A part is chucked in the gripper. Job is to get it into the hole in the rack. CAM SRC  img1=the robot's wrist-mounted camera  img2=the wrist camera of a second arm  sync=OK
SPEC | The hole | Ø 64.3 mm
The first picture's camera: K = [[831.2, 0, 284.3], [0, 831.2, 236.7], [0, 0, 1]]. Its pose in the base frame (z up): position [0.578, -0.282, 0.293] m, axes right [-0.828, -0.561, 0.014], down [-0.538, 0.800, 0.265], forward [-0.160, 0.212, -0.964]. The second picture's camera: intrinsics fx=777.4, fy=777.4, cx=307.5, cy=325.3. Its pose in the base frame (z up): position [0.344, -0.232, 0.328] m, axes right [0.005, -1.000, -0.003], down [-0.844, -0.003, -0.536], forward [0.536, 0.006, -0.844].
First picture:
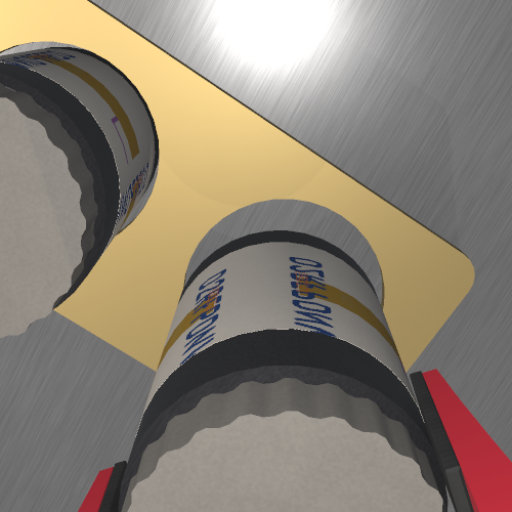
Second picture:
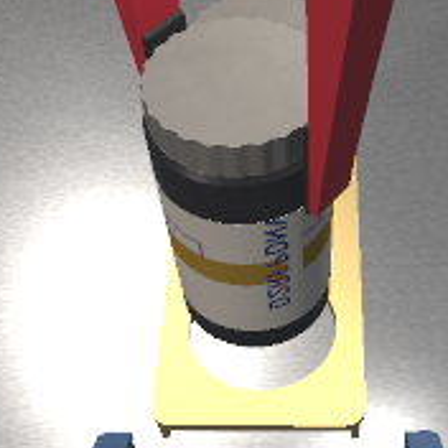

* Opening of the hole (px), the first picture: [283, 297]
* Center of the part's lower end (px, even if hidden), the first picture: [278, 328]
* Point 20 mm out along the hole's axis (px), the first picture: [284, 319]
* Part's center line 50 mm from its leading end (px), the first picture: [280, 408]
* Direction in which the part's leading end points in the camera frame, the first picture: [-0.02, -0.26, 0.96]
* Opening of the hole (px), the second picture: [262, 325]
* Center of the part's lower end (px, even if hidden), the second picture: [256, 287]
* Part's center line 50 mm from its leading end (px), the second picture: [248, 205]
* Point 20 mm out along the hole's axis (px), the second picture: [260, 299]
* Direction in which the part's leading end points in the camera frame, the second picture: [0.00, 0.54, 0.84]
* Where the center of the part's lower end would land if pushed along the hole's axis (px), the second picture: [260, 322]
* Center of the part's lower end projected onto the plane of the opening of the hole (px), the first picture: [278, 297]
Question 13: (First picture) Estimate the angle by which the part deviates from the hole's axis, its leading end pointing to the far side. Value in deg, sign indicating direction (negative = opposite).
0
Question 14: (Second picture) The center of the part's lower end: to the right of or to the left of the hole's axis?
Left
